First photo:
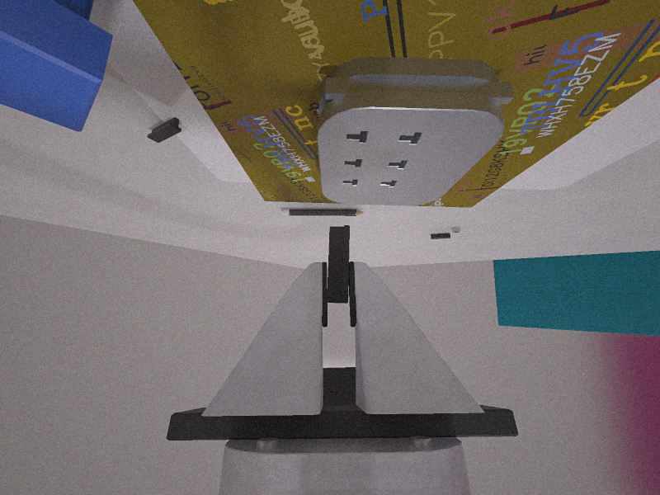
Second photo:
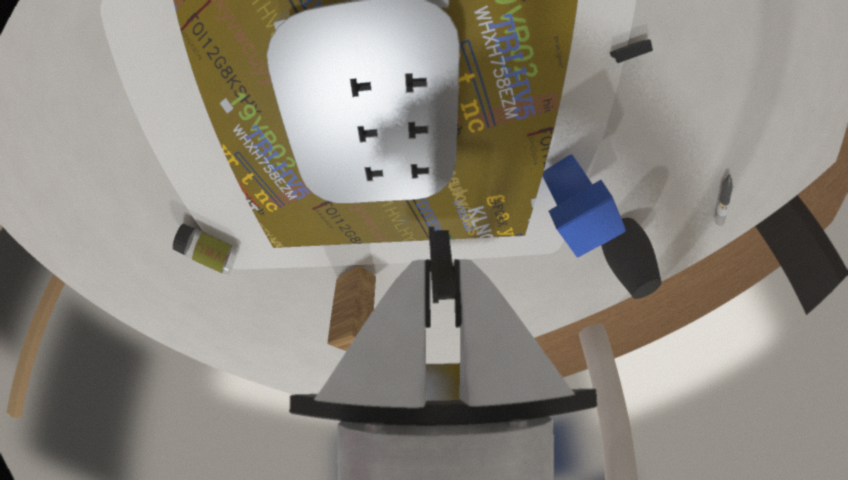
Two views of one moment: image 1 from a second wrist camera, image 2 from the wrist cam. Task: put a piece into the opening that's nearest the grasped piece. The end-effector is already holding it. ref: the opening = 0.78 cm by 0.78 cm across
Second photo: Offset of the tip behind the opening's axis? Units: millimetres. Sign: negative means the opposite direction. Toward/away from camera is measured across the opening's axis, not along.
0.8
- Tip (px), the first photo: (339, 227)
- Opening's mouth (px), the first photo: (356, 137)
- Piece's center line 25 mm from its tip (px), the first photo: (337, 295)
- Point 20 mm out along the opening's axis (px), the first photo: (356, 183)
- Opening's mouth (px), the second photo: (420, 171)
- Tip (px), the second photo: (438, 232)
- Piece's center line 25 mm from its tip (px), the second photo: (443, 290)
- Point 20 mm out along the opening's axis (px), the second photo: (421, 199)
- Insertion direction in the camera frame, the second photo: [-0.05, -0.75, 0.65]
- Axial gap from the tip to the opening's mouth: 37.8 mm
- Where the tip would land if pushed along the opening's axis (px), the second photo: (433, 171)
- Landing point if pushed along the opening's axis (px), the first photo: (342, 135)
